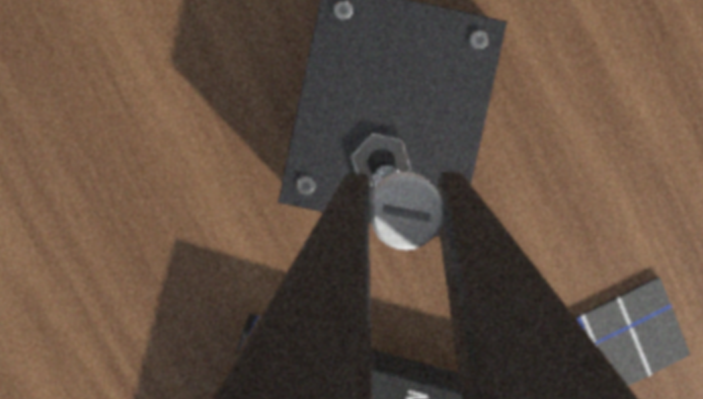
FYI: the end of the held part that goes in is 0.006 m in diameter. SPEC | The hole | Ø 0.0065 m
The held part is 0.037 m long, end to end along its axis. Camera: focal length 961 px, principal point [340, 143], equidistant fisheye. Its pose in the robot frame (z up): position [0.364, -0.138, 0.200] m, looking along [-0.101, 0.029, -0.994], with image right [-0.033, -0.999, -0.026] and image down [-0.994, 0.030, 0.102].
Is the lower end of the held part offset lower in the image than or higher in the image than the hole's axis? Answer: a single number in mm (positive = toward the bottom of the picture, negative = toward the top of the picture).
-0.2
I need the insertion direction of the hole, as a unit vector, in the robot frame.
[0.00, 0.00, -1.00]
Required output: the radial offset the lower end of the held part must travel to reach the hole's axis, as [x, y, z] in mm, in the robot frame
[-0.2, 0.5, 0.0]
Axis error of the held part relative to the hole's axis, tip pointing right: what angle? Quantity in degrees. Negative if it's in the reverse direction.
-4
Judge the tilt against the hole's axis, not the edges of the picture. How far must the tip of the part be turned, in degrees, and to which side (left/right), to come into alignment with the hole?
4 degrees, right
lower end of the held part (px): [386, 181]
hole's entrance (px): [381, 162]
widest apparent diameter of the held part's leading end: 30 px
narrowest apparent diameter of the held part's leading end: 30 px
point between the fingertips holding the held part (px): [403, 198]
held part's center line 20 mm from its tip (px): [396, 196]
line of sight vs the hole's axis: 7°
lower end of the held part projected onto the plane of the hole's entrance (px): [383, 161]
